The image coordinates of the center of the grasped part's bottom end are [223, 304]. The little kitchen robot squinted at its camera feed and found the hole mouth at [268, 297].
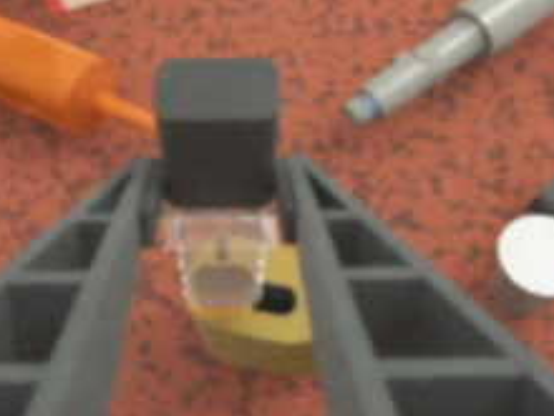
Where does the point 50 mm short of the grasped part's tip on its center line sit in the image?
[219, 174]
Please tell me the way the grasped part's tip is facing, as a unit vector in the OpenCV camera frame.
[0.00, 0.58, 0.82]
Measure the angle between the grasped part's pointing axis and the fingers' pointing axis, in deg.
55 degrees
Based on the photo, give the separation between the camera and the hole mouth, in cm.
15.5 cm
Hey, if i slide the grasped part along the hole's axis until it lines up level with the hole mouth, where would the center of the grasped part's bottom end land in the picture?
[225, 309]
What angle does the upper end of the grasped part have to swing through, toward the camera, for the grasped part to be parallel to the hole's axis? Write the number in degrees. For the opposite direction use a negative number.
+3
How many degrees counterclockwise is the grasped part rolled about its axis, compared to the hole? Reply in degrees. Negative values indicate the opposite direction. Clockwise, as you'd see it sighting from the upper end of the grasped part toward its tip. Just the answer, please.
+15
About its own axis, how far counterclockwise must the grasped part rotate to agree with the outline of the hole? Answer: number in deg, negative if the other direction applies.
-15
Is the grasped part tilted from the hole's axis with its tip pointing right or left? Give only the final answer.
Left
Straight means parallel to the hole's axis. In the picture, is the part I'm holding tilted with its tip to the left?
Yes
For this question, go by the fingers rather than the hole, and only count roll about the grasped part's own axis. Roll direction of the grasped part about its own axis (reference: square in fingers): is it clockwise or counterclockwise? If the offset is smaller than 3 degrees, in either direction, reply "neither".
neither
